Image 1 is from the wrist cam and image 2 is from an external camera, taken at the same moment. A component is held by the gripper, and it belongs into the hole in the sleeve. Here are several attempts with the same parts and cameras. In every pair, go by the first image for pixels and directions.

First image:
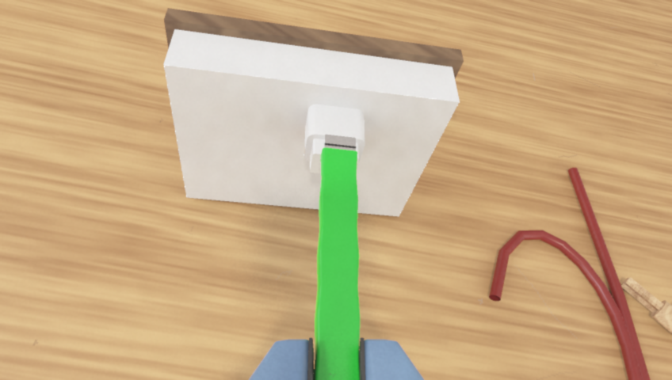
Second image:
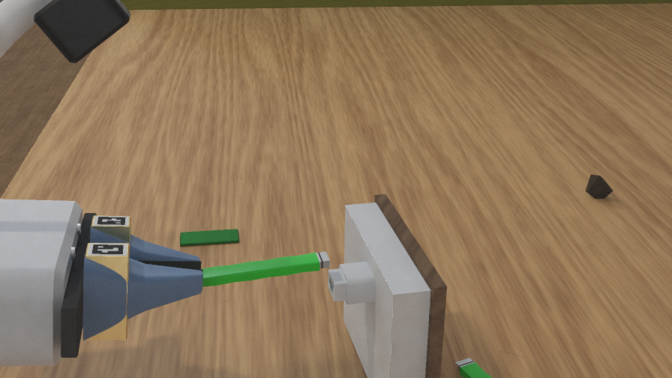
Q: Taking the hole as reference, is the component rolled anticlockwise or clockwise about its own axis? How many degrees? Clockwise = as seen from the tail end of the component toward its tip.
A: clockwise, 0.1 deg
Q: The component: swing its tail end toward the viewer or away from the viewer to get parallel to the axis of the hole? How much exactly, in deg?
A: toward, 2.7 deg
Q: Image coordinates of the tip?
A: [339, 140]
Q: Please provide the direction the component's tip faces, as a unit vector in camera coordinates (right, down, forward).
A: [0.01, -0.85, 0.53]
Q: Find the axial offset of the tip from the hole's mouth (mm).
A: 1 mm

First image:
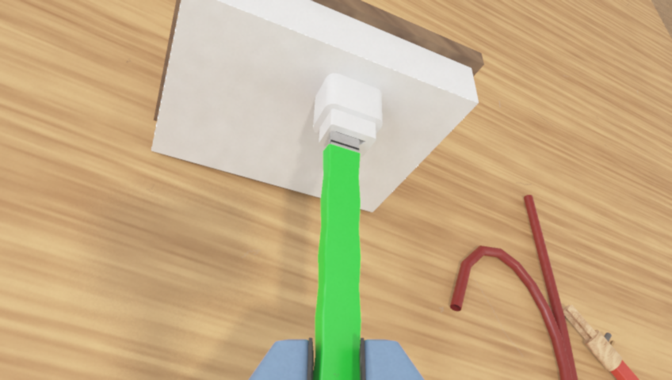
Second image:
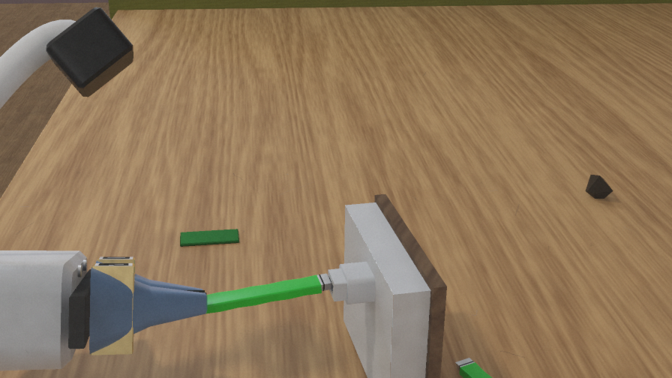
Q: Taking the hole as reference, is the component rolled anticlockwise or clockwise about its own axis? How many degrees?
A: clockwise, 1.8 deg
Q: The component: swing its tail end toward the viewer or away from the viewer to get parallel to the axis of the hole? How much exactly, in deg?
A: toward, 4.1 deg
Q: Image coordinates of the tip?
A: [341, 138]
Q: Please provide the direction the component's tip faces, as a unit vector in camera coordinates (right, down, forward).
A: [0.02, -0.85, 0.52]
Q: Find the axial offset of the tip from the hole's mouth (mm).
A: 0 mm

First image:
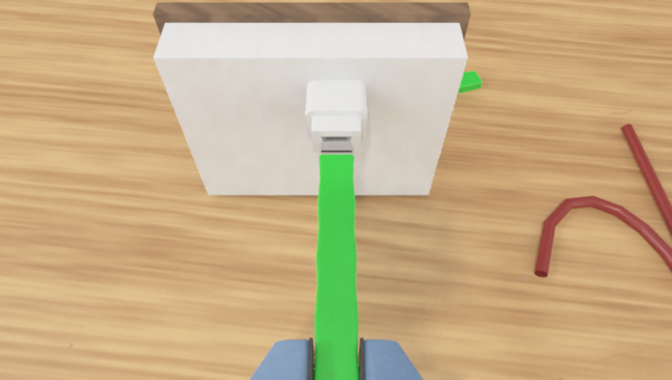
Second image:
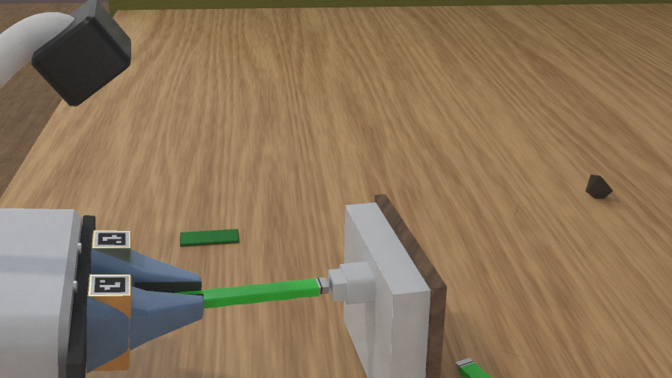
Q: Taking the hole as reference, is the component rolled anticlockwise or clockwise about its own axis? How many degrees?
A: 0.0 deg
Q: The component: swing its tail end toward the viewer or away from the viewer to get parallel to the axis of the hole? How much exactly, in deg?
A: 0.0 deg
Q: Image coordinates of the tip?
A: [336, 146]
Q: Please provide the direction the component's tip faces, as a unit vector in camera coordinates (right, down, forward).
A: [0.00, -0.82, 0.57]
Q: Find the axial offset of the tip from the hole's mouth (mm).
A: 2 mm

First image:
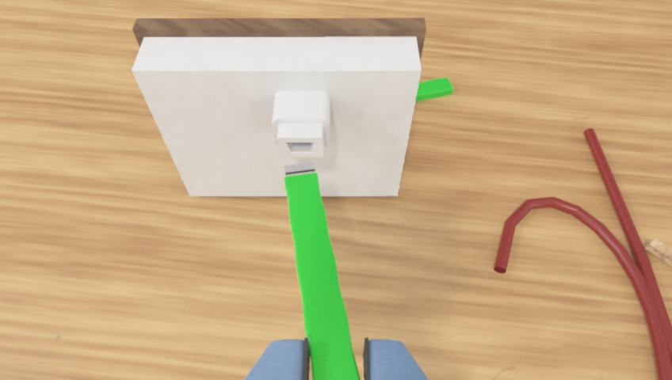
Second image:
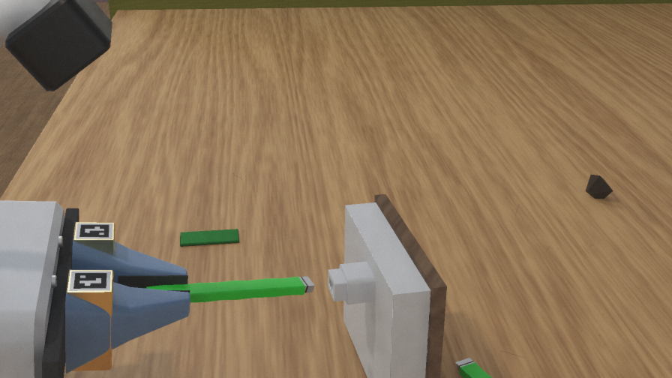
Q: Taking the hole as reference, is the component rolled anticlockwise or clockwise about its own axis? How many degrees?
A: clockwise, 0.1 deg
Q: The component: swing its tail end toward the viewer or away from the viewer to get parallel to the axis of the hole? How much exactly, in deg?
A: away, 9.4 deg
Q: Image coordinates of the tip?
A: [299, 168]
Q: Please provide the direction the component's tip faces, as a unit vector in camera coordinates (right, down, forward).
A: [-0.17, -0.72, 0.68]
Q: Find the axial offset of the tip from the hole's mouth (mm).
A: 10 mm

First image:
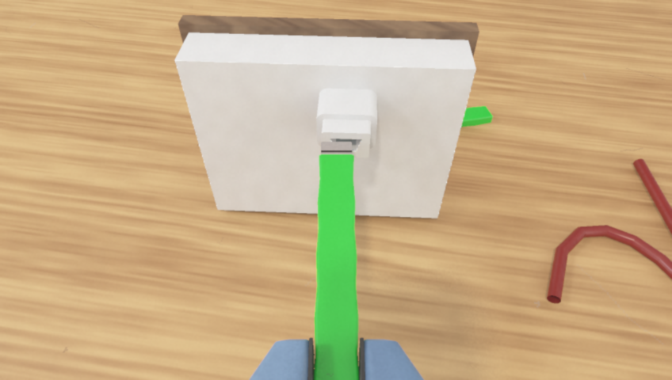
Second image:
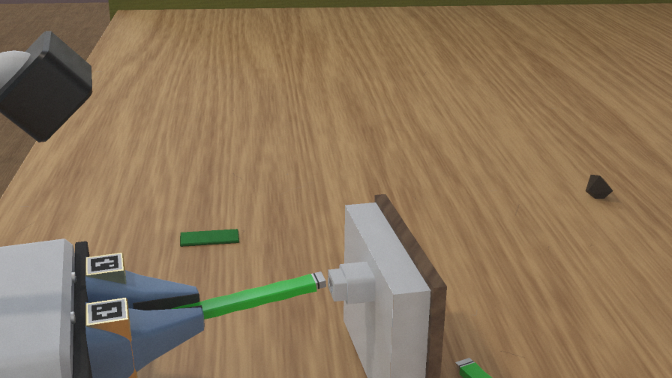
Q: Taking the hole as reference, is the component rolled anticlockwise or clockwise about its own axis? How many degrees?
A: 0.0 deg
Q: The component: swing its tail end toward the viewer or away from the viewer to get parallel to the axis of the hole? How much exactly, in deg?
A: toward, 7.6 deg
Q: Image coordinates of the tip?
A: [336, 146]
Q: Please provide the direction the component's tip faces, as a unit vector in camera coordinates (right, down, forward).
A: [0.00, -0.82, 0.57]
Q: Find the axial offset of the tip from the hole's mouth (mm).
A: 3 mm
